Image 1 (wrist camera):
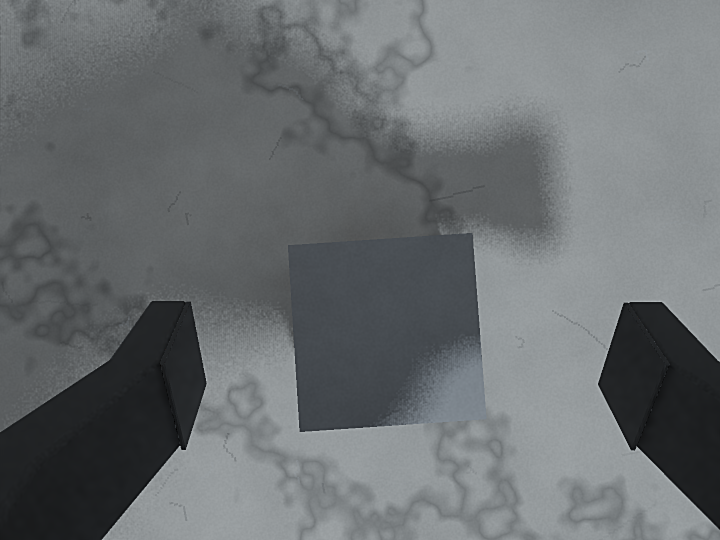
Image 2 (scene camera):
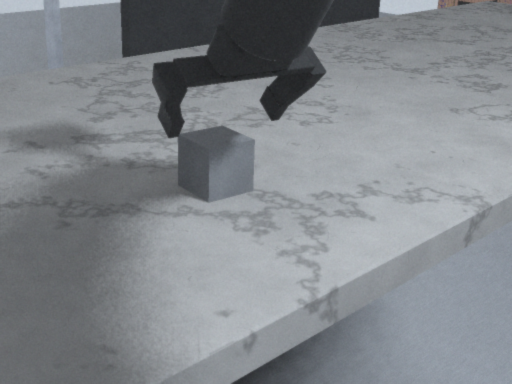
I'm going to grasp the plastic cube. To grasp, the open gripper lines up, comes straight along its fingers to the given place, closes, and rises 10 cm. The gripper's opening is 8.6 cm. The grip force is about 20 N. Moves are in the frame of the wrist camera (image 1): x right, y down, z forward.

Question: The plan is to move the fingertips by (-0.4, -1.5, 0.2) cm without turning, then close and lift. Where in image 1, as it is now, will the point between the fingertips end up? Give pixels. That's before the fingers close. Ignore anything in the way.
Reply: (386, 274)

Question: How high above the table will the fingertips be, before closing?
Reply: 5.8 cm

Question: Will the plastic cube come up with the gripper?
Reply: No

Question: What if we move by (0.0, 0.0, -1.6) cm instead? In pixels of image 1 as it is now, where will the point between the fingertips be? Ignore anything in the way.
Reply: (411, 355)

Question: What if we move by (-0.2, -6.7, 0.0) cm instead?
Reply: (397, 24)
